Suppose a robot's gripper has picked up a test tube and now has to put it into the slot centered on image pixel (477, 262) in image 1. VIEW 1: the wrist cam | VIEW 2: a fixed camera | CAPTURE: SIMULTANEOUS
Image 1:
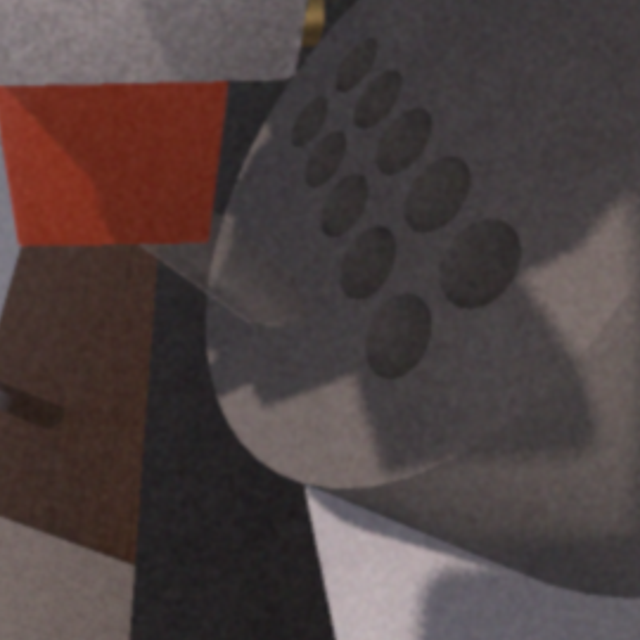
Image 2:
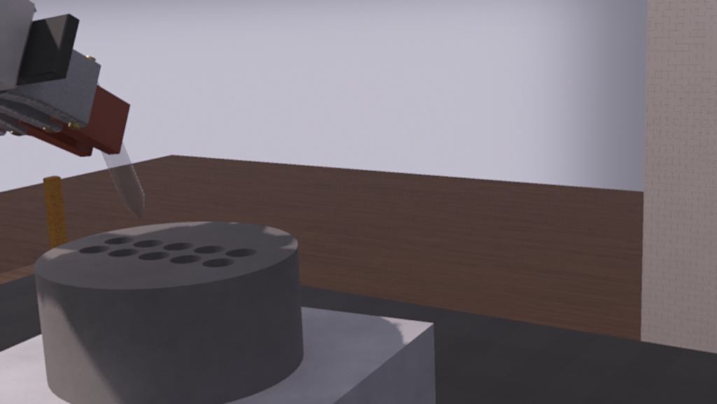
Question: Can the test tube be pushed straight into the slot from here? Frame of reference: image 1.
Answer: No. Swing the test tube's back end 10 degrees toward the bottom of the picture and 15 degrees to the far side, pivoting on its tip. Move the test tube 20 mm toward the top of the picture and 18 mm to the near side. Then guide it straight in.
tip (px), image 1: [300, 320]
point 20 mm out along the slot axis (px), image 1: [364, 203]
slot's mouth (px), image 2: [94, 249]
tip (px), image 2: [141, 216]
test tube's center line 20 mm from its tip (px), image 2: [125, 178]
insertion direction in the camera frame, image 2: [0.04, 0.98, 0.21]
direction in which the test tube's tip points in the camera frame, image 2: [0.28, 0.88, 0.38]
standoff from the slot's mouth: 10 mm
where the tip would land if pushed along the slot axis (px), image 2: [142, 236]
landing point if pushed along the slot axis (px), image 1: [347, 342]
